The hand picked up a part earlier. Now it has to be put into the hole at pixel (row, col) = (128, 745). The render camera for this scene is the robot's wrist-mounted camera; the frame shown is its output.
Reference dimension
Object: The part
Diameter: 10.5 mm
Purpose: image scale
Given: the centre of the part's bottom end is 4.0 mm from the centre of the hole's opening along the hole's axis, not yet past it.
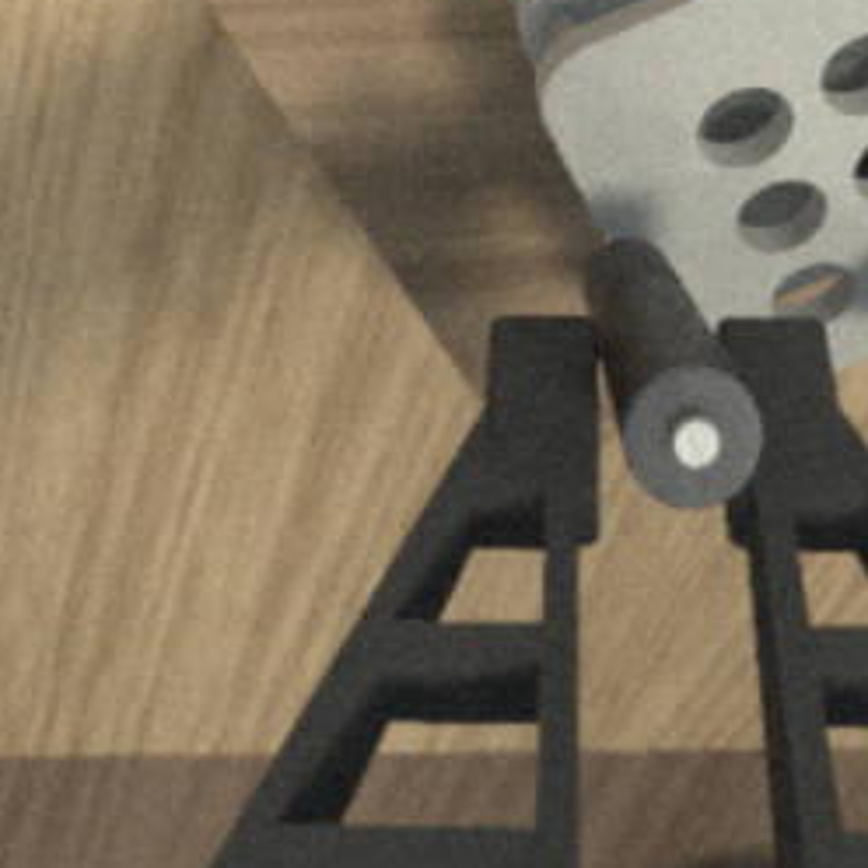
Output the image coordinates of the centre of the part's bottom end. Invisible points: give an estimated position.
(628, 285)

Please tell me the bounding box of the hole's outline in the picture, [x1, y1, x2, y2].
[696, 87, 793, 168]

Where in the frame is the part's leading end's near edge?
(610, 243)

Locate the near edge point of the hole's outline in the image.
(733, 91)

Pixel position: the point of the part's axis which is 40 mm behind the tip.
(685, 417)

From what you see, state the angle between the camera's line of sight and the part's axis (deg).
15 deg

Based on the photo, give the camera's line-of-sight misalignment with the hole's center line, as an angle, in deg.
43 deg

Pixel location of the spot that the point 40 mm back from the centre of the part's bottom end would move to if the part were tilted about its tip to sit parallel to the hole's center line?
(740, 657)

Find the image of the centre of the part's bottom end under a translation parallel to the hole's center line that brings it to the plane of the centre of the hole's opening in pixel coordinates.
(621, 258)

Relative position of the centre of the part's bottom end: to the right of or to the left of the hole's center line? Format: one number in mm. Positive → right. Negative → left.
-18.4

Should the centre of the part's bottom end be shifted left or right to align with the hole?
Right

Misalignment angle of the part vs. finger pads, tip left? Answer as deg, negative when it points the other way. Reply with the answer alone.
4

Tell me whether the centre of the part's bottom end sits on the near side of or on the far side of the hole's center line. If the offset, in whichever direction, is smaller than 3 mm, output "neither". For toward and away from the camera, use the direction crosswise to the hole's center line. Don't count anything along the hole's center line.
Far side

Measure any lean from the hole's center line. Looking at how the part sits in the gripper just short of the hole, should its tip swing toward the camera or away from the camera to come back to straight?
Its tip should swing 33° toward the camera.

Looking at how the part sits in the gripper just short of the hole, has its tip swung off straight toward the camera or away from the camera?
Its tip has swung 33° away from the camera.
